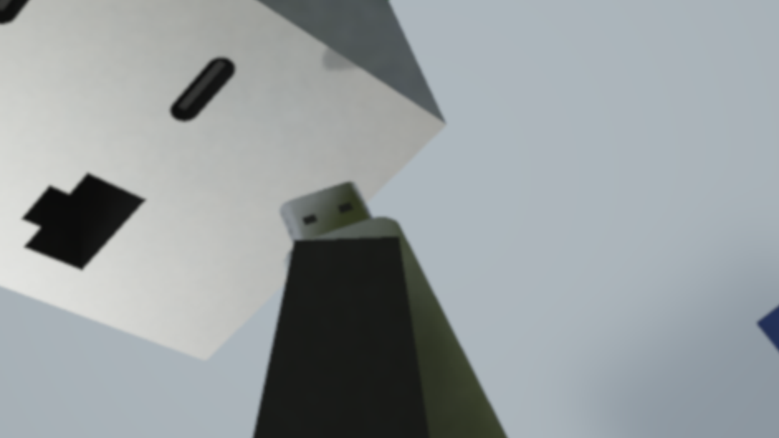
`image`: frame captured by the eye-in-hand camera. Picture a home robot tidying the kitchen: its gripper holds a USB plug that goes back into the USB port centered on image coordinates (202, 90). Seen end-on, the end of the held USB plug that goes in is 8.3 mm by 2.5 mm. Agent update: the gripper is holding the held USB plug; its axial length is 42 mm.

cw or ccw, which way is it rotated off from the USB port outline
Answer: cw
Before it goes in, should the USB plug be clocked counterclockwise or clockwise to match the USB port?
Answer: counterclockwise
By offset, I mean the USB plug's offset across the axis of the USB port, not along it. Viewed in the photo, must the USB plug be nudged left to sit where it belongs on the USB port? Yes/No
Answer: Yes
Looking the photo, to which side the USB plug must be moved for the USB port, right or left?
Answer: Left
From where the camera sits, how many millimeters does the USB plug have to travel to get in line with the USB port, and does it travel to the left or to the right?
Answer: 8.6 mm, to the left
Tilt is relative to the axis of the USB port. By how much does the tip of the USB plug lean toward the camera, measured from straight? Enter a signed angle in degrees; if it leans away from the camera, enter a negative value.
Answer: 8°
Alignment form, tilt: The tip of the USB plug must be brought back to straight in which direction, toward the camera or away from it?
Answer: The tip must be brought back 8° away from the camera.
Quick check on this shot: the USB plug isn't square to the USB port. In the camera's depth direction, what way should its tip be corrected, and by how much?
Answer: Away from the camera, 8°
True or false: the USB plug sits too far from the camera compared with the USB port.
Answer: True
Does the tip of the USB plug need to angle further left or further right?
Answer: Further right
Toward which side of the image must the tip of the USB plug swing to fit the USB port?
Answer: Right
